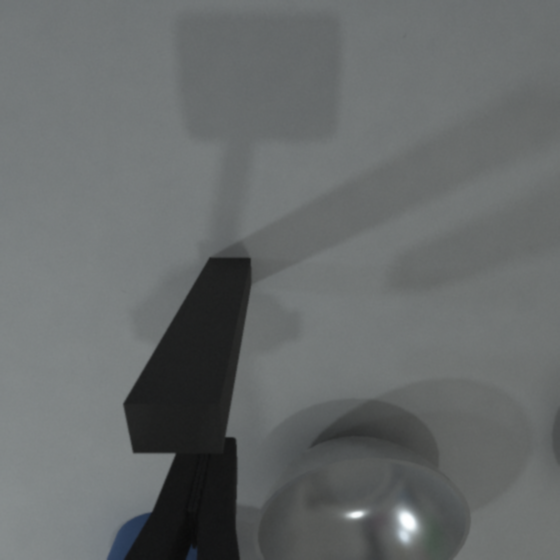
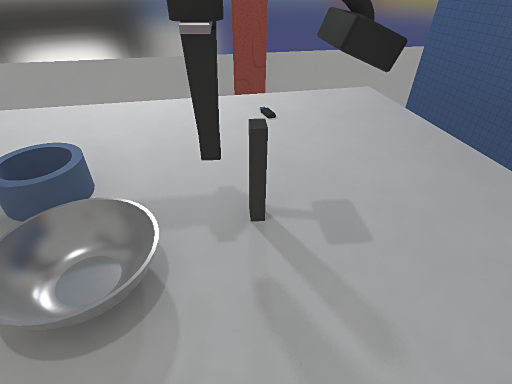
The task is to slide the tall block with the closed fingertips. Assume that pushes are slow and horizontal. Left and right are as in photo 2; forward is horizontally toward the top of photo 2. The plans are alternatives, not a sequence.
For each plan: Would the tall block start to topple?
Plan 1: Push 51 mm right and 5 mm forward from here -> Yes
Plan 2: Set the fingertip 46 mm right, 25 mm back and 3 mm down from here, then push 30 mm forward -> Yes
